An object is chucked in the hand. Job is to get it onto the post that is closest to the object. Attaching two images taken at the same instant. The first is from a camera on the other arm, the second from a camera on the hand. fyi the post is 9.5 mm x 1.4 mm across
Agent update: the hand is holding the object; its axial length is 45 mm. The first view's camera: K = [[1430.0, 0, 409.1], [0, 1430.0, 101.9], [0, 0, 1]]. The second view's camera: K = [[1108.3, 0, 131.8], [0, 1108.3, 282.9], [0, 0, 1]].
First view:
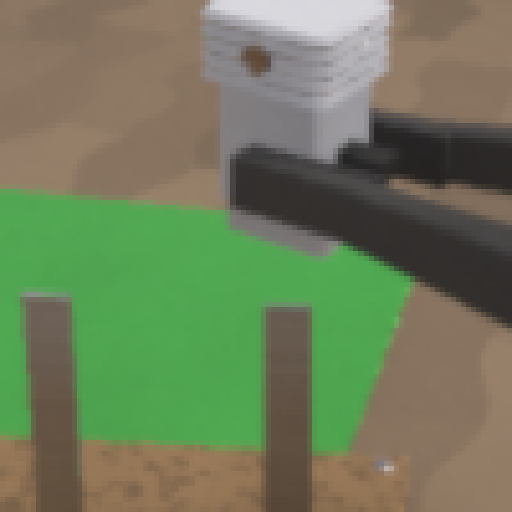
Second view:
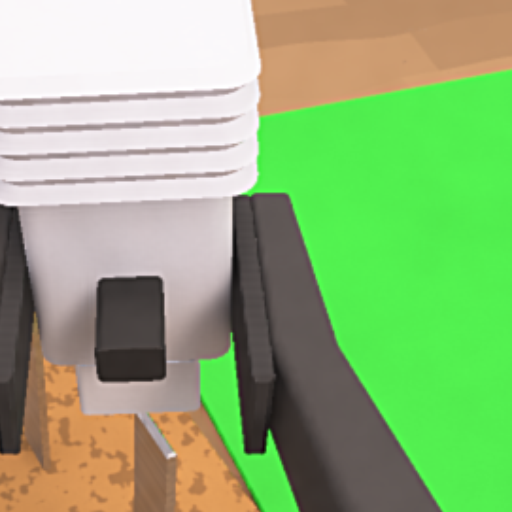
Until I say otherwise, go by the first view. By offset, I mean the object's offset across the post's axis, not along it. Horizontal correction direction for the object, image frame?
left
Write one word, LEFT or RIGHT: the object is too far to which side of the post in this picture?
RIGHT
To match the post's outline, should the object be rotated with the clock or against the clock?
against
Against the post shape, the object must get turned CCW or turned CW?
CCW
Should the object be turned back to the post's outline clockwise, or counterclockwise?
counterclockwise
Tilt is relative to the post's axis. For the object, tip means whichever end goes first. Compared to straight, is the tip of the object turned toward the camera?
No
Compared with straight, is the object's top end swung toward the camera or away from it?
The top end is swung toward the camera.
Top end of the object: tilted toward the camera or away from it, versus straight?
Toward
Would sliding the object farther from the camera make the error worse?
No
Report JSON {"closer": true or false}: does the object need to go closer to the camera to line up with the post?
{"closer": false}
